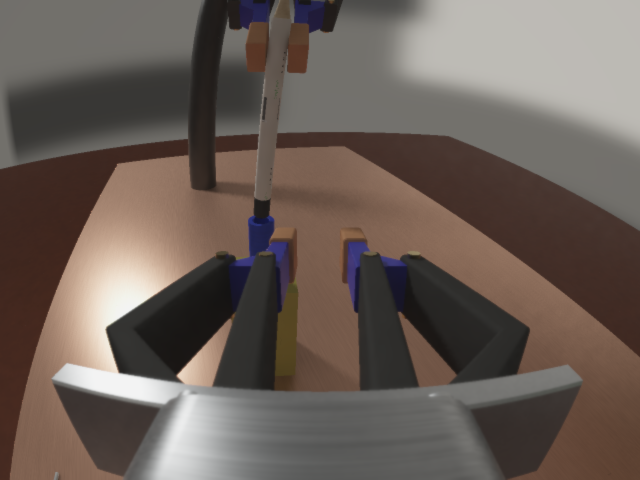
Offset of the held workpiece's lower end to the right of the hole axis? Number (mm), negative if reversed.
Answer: +0.1
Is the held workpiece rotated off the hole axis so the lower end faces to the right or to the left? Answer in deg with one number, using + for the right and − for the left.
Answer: -4
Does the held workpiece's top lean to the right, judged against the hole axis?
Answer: yes
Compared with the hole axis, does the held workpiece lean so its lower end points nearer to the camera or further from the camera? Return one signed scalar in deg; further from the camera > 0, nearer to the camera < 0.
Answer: +7
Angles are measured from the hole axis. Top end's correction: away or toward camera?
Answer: away
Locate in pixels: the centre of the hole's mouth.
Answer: [261, 220]
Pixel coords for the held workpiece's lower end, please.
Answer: [261, 215]
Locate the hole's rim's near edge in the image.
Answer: [261, 223]
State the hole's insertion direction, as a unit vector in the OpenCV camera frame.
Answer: [-0.07, 0.87, 0.49]
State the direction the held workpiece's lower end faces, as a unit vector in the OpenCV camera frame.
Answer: [-0.15, 0.80, 0.57]
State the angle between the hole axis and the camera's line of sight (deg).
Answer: 64 degrees
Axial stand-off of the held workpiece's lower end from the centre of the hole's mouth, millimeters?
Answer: 3.4 mm
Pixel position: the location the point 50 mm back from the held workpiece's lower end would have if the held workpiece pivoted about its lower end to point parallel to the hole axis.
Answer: [261, 135]
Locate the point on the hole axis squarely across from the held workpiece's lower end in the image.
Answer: [261, 215]
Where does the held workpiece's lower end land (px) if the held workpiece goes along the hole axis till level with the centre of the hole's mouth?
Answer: [261, 220]
